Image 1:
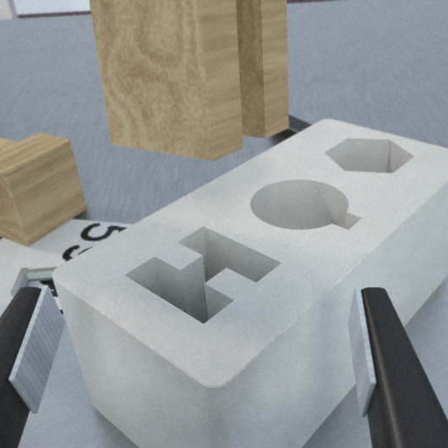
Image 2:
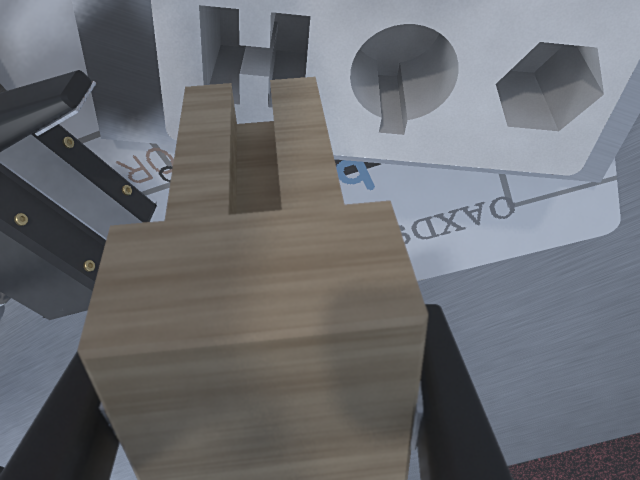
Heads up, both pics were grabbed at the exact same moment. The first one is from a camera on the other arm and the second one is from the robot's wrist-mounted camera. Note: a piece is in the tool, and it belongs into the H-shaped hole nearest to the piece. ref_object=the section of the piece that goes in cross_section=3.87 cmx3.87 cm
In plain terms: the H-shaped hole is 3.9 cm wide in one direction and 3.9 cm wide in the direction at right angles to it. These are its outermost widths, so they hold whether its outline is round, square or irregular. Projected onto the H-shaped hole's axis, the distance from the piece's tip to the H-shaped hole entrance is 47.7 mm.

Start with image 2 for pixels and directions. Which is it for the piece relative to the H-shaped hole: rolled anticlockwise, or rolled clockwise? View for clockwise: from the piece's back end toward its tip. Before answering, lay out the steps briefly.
Across its tip, its midline runs from [196, 143] to [317, 133]
Matched to the H-shaped hole, that would run from [195, 137] to [317, 139]
So it's rolled about 7° anticlockwise
So: Anticlockwise

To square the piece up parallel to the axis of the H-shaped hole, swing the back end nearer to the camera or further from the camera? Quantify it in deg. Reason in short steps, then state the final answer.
If it were straight, the piece would be seen about 37° from end-on
It's seen about 30° from end-on
Its back end leans 37 - 30 = 7° nearer to the camera, so its tip points further from the camera
So: Further, 7 degrees

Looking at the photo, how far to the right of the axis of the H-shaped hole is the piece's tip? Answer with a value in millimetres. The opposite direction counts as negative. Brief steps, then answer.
Tip at [257, 138], H-shaped hole at [254, 61]
Gap along the axis ≈ 47.7 mm
Pushed straight in, it lands at [269, 62]
Its miss has a component of 15.5 px to the right
Scale that way ≈ 2.71 px/mm
Offset = 15.5 / 2.71 = 5.7 mm
So: 5.7

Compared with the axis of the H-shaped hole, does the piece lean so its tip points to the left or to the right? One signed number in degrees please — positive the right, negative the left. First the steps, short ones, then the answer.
Tip at [257, 138]
50 mm back along its center line: [262, 239]
If it were straight, that would be at [238, 253]
The difference has a component of 20.1 px to the right
At about 3.92 px/mm, that's 20.1 / 3.92 = 5.1 mm
Its back end leans asin(5.1 / 50) = 6° that way, so its tip points to the left
So: -6
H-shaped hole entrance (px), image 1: [203, 268]
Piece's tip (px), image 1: [202, 136]
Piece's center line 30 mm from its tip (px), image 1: [193, 31]
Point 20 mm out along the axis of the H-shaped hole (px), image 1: [198, 220]
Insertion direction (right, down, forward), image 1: [0.05, 0.83, 0.55]
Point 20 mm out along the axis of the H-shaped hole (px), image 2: [248, 90]
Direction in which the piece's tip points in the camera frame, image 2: [-0.10, -0.64, 0.76]
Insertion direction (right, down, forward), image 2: [0.03, -0.72, 0.70]
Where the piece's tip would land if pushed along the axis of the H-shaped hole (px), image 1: [214, 260]

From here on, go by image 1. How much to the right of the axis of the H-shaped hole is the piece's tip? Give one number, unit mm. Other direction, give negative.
4.1

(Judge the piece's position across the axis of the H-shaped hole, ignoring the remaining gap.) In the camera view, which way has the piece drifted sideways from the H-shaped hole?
To the right
